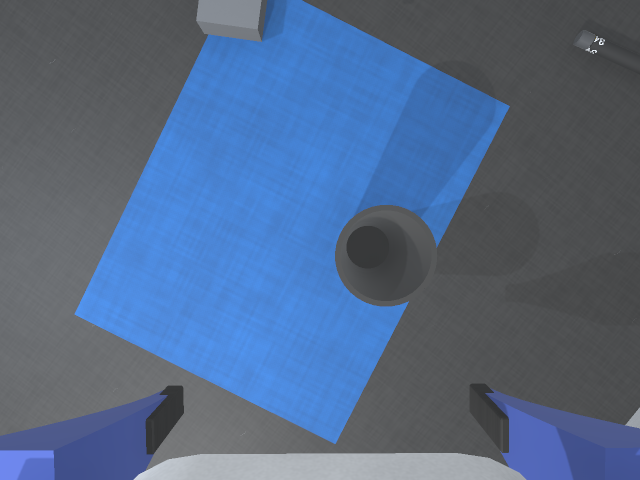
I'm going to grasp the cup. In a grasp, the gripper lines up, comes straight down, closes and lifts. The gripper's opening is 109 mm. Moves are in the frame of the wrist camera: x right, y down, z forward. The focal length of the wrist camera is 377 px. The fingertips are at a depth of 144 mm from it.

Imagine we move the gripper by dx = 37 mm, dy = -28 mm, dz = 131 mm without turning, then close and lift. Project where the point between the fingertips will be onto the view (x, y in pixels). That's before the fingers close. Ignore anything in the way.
[373, 285]

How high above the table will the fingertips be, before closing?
57 mm

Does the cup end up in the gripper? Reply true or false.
true
